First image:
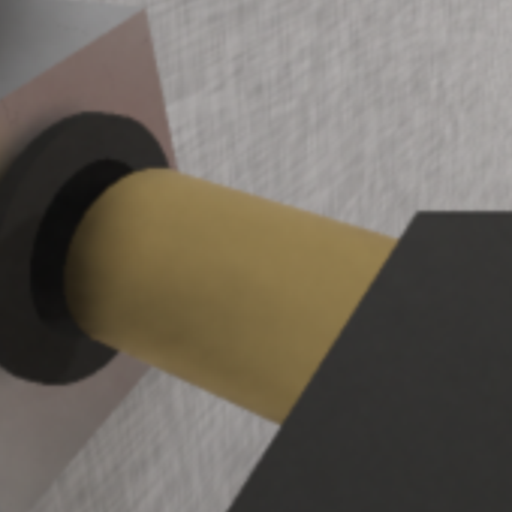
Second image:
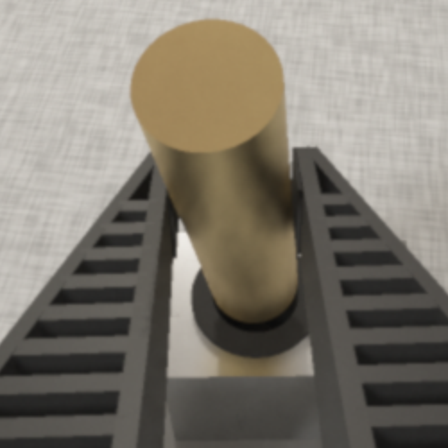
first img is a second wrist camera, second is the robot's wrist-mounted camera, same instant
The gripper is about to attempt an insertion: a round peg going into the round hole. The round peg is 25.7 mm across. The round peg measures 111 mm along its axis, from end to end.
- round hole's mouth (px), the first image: (95, 247)
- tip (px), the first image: (144, 256)
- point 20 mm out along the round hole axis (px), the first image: (215, 270)
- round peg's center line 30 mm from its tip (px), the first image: (299, 315)
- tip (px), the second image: (253, 279)
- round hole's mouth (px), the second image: (255, 294)
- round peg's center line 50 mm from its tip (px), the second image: (238, 217)
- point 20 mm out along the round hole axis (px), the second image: (255, 257)
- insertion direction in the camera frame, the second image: [0.02, 0.64, 0.77]
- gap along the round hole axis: 8.8 mm
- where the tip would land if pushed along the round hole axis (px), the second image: (253, 295)
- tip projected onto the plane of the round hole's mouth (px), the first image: (93, 246)
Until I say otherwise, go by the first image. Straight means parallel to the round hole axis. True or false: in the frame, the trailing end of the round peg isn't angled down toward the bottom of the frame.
False
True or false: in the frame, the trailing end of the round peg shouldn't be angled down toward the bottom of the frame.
True
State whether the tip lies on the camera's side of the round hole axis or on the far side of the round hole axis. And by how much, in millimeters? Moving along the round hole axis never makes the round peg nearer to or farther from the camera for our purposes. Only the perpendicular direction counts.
camera's side, 0.6 mm
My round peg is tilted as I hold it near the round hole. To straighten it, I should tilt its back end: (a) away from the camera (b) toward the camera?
a
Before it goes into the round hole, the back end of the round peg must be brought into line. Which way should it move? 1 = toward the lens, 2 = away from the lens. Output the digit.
2
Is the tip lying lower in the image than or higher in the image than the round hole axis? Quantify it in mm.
higher, 0.1 mm
